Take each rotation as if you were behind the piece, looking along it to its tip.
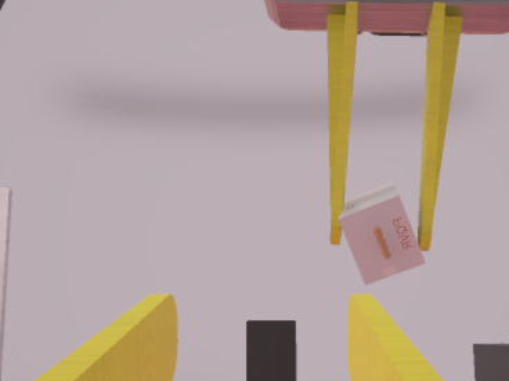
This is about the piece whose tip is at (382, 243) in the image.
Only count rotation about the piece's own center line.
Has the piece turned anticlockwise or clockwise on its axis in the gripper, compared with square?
clockwise
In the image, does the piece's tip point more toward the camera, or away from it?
toward
